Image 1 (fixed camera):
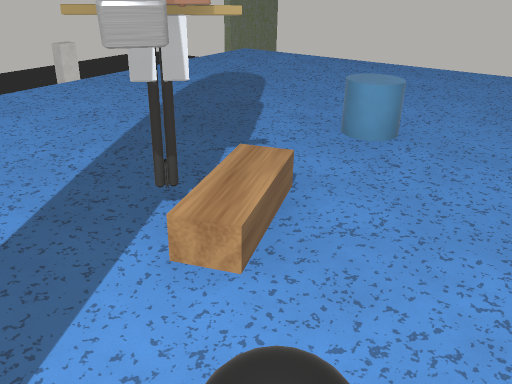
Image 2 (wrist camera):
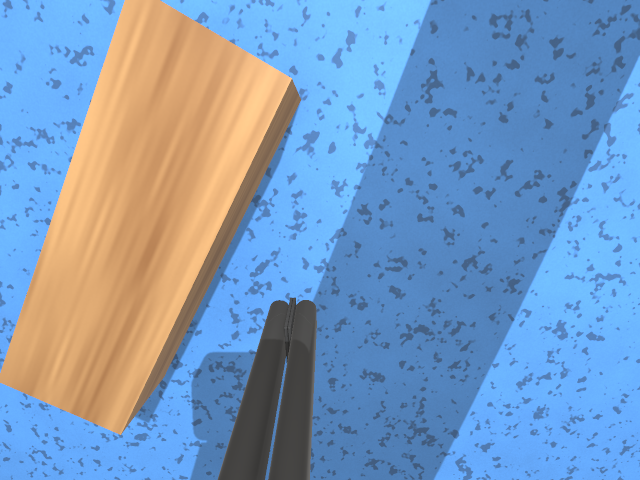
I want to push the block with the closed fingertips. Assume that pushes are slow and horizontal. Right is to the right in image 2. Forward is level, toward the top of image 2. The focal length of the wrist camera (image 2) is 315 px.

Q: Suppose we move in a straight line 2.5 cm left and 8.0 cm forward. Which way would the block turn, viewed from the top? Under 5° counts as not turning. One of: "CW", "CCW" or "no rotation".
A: CCW

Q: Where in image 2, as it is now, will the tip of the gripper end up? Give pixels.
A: (208, 78)

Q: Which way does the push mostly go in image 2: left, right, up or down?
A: up

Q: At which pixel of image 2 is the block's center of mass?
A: (152, 237)
